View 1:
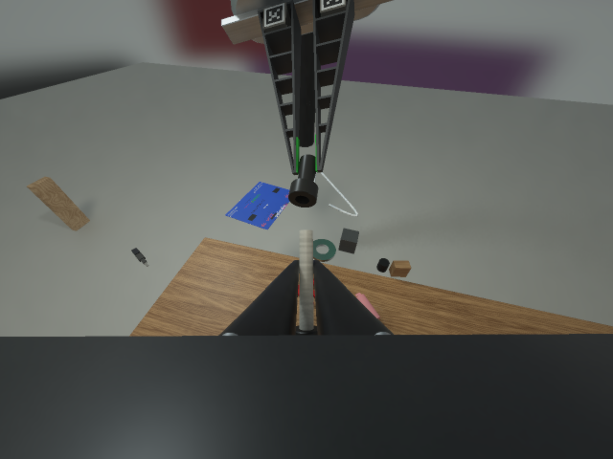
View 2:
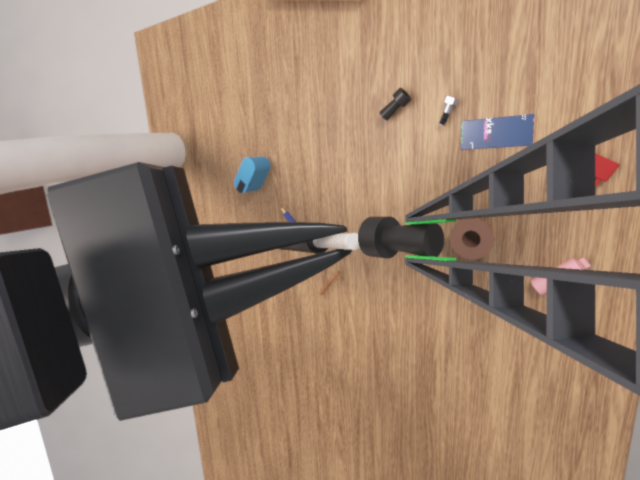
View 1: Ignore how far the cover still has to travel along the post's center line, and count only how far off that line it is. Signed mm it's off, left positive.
2.3 mm

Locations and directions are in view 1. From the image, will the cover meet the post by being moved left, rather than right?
No

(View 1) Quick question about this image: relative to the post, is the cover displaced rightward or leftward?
It's displaced leftward.

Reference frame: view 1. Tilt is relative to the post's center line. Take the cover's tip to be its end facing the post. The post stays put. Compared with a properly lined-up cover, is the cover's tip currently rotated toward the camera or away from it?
The tip is rotated 19° toward the camera.

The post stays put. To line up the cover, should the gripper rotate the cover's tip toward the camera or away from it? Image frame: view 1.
Rotate the tip 19° away from the camera.

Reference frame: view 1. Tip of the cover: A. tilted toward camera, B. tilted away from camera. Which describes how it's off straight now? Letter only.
A

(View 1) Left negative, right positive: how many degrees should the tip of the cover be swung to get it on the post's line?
9°

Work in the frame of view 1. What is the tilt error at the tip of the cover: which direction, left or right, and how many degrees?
Left, 9°
